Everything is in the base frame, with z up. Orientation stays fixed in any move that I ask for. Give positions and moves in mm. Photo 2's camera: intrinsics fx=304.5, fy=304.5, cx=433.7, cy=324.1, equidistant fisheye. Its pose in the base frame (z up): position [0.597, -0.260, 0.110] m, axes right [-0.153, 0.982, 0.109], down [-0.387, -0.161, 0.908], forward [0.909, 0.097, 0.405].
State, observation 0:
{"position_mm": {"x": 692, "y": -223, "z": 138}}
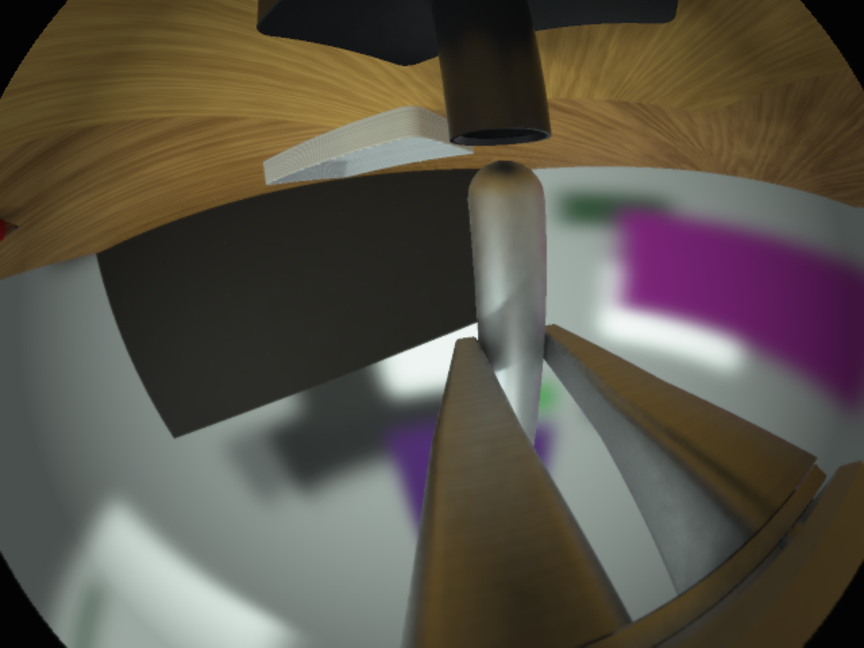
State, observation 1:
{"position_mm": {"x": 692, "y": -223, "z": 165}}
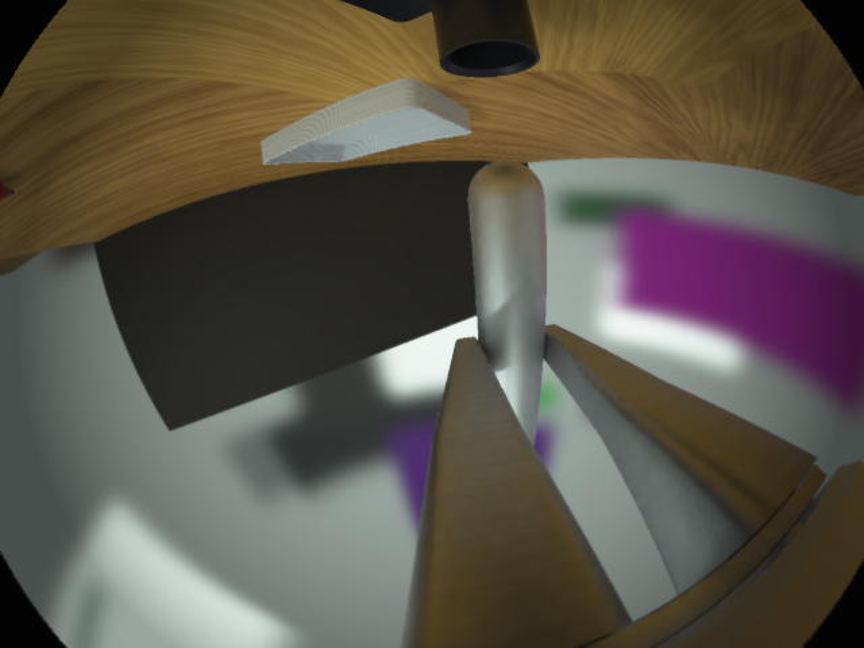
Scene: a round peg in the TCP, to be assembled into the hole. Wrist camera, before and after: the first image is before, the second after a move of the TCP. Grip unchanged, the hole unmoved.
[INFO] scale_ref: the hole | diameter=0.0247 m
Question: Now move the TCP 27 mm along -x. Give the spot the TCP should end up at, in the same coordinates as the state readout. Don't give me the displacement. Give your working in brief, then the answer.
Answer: Now at {"x": 692, "y": -223, "z": 165}
Move by {"x": -27, "y": 0, "z": 0}
x: 692 - 27 = 665
y: -223 + 0 = -223
z: 165 + 0 = 165
Final answer: {"x": 665, "y": -223, "z": 165}
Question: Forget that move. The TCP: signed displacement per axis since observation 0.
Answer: {"x": 0, "y": 0, "z": 27}
